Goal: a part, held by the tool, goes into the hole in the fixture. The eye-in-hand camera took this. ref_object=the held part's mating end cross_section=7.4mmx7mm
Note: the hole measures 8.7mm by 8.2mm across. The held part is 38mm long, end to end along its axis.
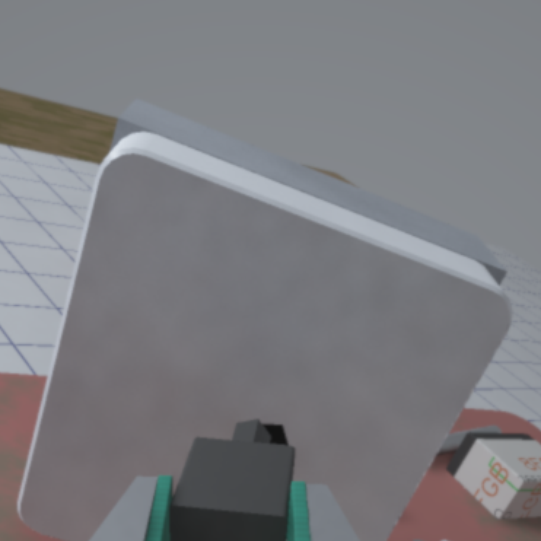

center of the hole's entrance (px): (269,438)
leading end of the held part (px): (251,433)
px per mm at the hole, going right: 4.6
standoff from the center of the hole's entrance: 11.8 mm
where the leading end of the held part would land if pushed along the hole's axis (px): (252,406)
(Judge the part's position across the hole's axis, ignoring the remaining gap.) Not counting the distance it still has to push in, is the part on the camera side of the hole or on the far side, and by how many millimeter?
On the camera side, 7.8 mm.
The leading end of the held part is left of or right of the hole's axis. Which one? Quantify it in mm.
left, 3.7 mm
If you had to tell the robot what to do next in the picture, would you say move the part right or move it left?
I'd say move it right.
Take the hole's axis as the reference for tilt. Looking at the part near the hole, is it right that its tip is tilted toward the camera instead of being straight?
No
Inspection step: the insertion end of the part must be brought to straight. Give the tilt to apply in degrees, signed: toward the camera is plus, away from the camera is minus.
1.8°
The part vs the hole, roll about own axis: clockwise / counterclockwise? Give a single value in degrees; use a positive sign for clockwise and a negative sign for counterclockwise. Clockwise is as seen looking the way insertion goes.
-17.5
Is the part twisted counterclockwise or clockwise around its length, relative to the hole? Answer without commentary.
counterclockwise
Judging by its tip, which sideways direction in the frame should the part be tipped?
Left
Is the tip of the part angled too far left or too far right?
Too far right
